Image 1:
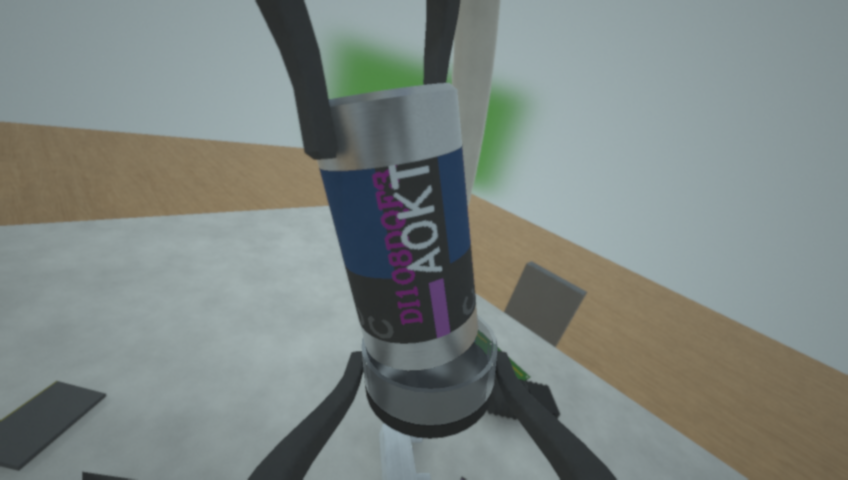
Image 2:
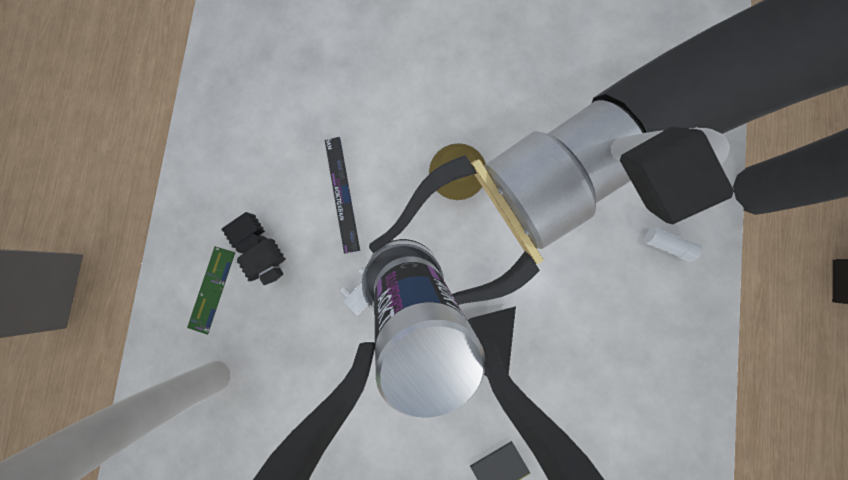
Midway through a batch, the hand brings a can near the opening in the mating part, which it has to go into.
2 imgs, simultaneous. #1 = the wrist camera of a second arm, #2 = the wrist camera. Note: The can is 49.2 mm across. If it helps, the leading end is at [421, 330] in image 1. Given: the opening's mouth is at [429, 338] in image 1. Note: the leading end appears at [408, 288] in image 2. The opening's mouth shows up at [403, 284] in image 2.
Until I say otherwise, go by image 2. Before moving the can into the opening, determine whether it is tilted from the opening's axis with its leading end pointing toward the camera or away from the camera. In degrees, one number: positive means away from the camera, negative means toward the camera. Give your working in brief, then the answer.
If it were straight, the can would be seen about 17° from end-on
It's seen about 24° from end-on
Its back end leans 24 - 17 = 7° away from the camera, so its leading end points toward the camera
So: -7
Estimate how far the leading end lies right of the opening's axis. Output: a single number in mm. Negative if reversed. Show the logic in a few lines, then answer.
Leading end at [408, 288], opening at [403, 284]
Gap along the axis ≈ 5.9 mm
Pushed straight in, it lands at [408, 286]
Its miss has a component of 5.1 px right
Scale that way ≈ 1.37 px/mm
Offset = 5.1 / 1.37 = 3.7 mm
So: 3.7
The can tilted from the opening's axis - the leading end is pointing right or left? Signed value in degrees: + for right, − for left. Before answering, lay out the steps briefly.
Leading end at [408, 288]
50 mm back along its center line: [418, 322]
If it were straight, that would be at [410, 314]
The difference has a component of 7.1 px right
At about 1.78 px/mm, that's 7.1 / 1.78 = 4.0 mm
Its back end leans asin(4.0 / 50) = 5° that way, so its leading end points left
So: -5
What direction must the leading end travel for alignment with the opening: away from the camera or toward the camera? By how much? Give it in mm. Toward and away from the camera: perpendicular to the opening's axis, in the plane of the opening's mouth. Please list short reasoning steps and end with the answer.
Image 2: leading end at [408, 288], opening at [403, 284]
Image 1: leading end at [421, 330], opening at [429, 338]
Let g be the gap along the axis, d the offset away from image 2's camera, and s the offset to the right in image 2
s ≈ 3.7 mm
In image 2 it looks 3.1 mm out along the axis: 0.27 g + 0.96 d - 0.03 s = 3.1
In image 1 it looks 3.1 mm out along the axis: 0.78 g + 0.32 d - 0.54 s = 3.1
Solving: g = 5.8 mm, d = 1.7 mm
So: toward, 1.7 mm
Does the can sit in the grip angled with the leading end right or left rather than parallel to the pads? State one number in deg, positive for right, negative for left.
-9
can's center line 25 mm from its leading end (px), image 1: [413, 281]
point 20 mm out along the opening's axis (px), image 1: [429, 300]
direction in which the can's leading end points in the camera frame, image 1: [0.14, 0.91, 0.39]
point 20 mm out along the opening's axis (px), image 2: [403, 292]
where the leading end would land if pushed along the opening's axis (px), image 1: [421, 341]
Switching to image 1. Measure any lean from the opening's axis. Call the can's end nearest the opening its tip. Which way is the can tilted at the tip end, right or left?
Right
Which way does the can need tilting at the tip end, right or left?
Left
